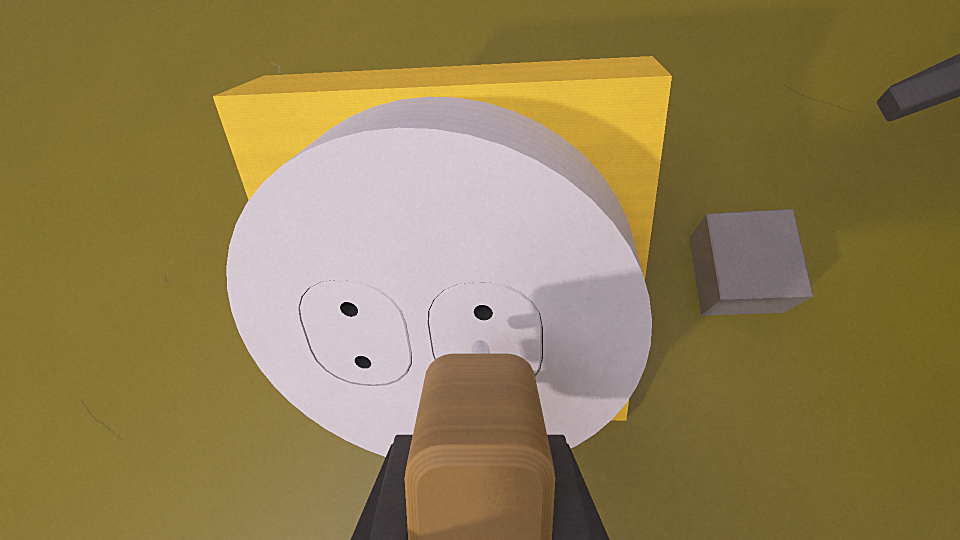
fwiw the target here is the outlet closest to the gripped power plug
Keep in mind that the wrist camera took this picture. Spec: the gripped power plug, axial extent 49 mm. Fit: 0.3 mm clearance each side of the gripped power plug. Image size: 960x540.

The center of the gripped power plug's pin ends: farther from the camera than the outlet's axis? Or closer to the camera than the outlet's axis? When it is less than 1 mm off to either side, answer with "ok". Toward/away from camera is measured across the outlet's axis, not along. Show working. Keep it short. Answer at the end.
Leading end at (479,382), outlet at (485,341)
Gap along the axis ≈ 13.5 mm
Pushed straight in, it lands at (486,345)
Its miss has a component of 4.5 px farther from the camera
Scale that way ≈ 2.82 px/mm
Offset = 4.5 / 2.82 = 1.6 mm
Final answer: Farther
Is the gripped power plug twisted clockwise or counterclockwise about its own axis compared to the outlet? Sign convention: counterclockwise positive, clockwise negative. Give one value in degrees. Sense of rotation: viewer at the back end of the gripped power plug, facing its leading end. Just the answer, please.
-3
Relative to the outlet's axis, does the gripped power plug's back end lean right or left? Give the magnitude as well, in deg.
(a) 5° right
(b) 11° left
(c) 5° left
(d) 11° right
a
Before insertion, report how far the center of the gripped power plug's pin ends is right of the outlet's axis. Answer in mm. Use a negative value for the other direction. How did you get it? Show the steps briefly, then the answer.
Leading end at (479,382), outlet at (485,341)
Gap along the axis ≈ 13.5 mm
Pushed straight in, it lands at (486,345)
Its miss has a component of 1.8 px right
Scale that way ≈ 3.73 px/mm
Offset = 1.8 / 3.73 = 0.5 mm
Final answer: 0.5
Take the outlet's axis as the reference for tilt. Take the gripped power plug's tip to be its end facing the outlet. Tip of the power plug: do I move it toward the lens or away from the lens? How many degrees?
Toward the lens, 15°
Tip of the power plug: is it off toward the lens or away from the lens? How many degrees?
Away from the lens, 15°
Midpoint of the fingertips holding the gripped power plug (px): (480,448)
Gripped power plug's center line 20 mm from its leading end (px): (479,433)
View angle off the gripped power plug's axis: 31°
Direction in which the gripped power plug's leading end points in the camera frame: [0.00, -0.31, 0.95]
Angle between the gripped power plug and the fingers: 0°
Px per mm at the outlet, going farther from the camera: 2.8
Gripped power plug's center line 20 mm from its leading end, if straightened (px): (467,450)
